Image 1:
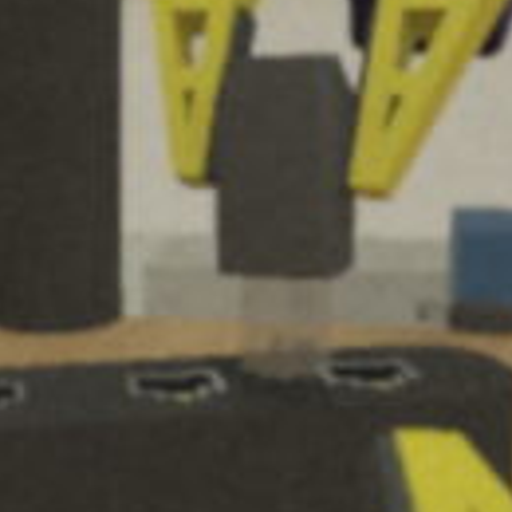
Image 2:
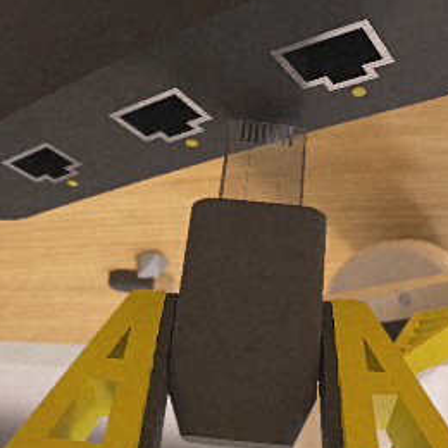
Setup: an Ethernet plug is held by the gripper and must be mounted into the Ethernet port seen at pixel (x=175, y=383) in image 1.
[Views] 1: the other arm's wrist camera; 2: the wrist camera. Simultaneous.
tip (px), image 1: (286, 369)
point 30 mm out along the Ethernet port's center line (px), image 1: (172, 192)
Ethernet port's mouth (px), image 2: (159, 116)
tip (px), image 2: (267, 134)
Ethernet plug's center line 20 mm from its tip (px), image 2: (255, 254)
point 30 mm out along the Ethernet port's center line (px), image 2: (132, 294)
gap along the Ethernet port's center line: 3.8 mm
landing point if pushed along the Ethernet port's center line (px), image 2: (268, 114)
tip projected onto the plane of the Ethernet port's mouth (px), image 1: (286, 393)
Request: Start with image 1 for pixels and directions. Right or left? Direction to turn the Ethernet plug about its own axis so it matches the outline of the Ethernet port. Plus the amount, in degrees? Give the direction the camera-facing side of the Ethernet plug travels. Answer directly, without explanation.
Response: 34.2° right
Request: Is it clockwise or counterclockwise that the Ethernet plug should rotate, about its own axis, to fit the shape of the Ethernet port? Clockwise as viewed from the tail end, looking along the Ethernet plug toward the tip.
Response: counterclockwise
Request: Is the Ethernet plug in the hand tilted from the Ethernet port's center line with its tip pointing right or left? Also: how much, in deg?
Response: 1.1° right
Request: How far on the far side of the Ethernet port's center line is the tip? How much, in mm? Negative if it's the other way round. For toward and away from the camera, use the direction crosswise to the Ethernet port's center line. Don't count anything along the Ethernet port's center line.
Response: -4.5
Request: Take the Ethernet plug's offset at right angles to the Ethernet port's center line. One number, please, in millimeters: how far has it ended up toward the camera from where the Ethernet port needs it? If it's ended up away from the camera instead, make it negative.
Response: +4.5 mm
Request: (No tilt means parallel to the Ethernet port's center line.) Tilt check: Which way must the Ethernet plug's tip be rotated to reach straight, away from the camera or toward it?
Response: The tip must be rotated 2.1° away from the camera.
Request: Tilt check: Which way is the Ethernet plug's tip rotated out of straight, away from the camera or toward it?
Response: The tip is rotated 2.1° toward the camera.
